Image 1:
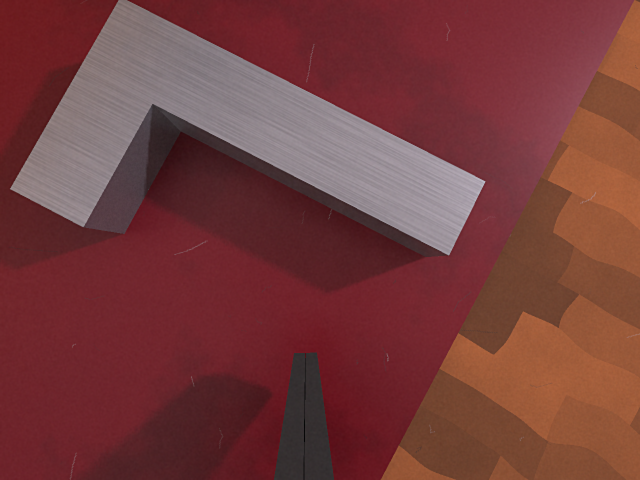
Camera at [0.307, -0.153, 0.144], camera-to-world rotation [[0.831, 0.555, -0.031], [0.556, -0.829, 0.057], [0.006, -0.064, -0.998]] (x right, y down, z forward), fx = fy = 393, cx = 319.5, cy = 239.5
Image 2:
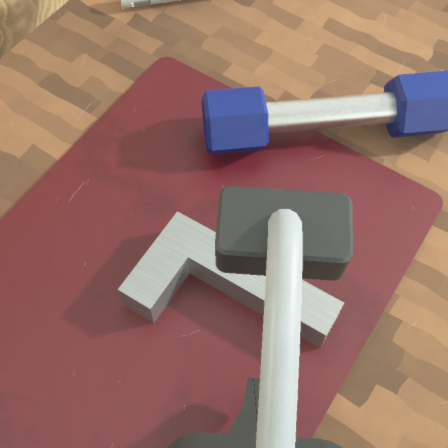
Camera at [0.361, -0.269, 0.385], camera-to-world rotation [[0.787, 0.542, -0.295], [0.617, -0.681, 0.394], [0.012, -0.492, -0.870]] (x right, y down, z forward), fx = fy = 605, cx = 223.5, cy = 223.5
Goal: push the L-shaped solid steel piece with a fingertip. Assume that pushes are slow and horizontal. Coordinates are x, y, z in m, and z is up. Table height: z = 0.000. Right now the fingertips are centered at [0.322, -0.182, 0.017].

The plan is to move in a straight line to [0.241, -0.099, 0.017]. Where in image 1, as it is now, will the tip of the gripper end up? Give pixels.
[244, 23]

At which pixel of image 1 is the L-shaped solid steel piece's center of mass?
[239, 142]

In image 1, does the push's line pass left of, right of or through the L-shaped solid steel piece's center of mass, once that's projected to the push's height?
Right of it

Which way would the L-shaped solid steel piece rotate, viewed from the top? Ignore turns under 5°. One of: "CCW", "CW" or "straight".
CCW

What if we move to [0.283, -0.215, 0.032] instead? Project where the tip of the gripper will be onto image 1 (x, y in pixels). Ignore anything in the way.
[126, 401]
